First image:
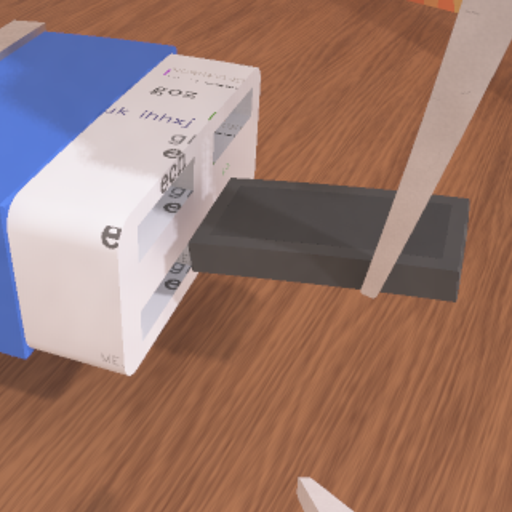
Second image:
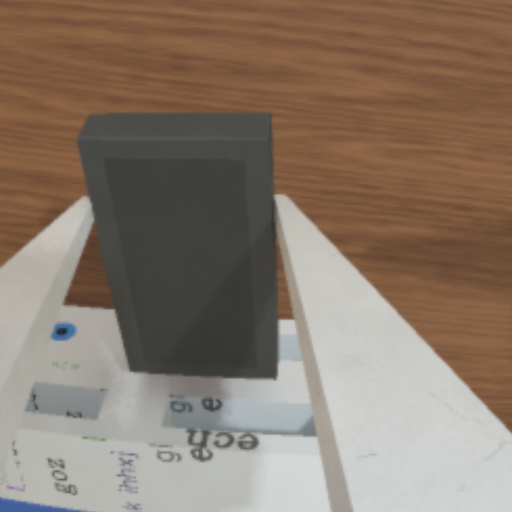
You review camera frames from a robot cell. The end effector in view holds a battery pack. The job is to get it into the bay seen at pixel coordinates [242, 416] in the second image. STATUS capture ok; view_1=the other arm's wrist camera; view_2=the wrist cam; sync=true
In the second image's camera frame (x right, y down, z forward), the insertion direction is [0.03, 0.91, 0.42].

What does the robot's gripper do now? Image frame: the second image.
Swing the battery pack's tail end 3° to the right and 9° away from the viewer, pivoting on its leading end. Move the battery pack 9.5 mm to the right and 11.0 mm toward the viewer. Then guide it straight in.

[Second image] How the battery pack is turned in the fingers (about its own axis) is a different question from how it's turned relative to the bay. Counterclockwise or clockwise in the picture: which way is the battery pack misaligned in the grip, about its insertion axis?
clockwise

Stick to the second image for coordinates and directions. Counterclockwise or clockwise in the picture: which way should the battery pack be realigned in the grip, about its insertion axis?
counterclockwise

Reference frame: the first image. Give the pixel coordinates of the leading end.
(211, 222)

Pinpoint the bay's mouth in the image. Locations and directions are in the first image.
(167, 207)

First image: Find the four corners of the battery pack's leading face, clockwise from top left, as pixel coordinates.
(229, 177), (233, 204), (191, 271), (187, 242)

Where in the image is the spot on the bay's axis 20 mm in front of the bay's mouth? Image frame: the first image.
(233, 222)

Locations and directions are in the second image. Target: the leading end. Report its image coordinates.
(204, 363)

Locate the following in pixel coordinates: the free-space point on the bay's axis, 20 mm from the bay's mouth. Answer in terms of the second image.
(241, 360)

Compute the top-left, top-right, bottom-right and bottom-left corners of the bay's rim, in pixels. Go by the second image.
(169, 395), (322, 404), (321, 436), (161, 426)

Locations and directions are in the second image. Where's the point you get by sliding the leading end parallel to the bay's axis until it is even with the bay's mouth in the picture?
(206, 389)

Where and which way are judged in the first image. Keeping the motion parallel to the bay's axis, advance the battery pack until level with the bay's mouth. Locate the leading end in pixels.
(181, 215)
